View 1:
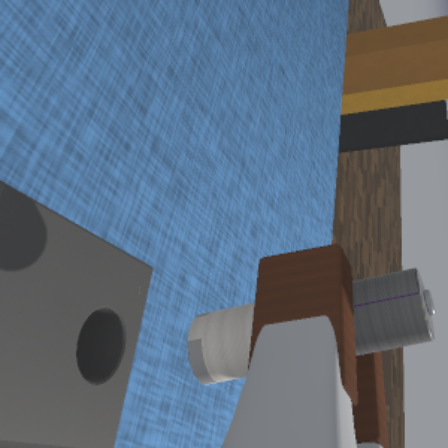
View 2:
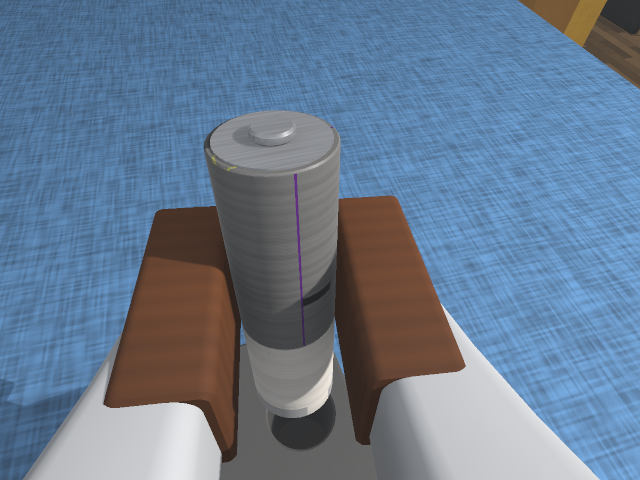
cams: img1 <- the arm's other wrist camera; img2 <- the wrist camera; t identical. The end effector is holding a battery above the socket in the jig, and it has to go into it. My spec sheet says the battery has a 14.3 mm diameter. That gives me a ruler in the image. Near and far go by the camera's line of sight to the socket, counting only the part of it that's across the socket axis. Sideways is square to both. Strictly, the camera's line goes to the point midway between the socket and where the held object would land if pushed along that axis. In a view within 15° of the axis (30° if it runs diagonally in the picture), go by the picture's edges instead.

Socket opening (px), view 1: [102, 344]
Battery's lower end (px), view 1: [202, 348]
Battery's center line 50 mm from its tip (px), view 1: [426, 303]
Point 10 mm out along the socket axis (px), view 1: [138, 343]
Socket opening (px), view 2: [300, 412]
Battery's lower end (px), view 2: [294, 381]
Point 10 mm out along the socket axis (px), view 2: [300, 399]
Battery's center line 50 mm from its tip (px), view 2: [272, 136]
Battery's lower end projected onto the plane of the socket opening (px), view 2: [297, 422]
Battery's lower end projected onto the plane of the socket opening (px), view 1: [96, 350]
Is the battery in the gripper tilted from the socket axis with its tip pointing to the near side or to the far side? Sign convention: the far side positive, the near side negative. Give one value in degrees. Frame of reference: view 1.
-4
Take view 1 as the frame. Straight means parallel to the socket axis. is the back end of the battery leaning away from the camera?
yes
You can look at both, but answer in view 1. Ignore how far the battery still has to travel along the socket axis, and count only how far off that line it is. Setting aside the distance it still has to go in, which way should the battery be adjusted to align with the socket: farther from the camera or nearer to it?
Farther
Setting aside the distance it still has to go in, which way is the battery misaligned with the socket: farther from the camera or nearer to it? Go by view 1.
Nearer
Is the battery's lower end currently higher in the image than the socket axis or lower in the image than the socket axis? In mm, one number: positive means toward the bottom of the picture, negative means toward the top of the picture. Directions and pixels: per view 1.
1
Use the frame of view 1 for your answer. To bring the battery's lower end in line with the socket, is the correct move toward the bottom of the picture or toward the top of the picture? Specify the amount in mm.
Up, 1 mm
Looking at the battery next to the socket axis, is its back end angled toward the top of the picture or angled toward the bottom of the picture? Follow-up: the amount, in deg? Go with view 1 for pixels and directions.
Up, 9°
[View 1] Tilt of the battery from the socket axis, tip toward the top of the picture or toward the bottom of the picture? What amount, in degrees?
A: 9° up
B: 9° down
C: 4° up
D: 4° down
B
